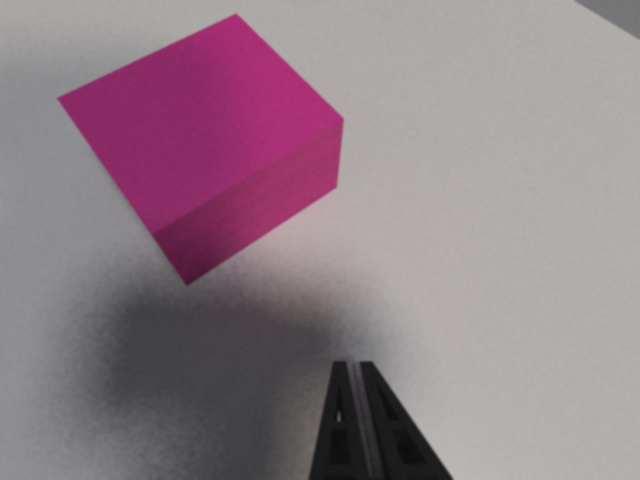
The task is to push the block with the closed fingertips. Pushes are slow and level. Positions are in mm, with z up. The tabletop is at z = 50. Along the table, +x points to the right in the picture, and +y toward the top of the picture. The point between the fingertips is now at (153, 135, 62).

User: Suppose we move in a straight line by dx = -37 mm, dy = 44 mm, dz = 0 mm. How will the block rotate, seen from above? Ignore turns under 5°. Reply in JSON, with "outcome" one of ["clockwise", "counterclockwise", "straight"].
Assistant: {"outcome": "clockwise"}

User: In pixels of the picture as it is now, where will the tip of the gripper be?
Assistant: (211, 201)

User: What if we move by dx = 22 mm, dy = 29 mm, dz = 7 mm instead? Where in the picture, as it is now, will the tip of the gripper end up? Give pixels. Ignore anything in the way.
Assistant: (439, 242)
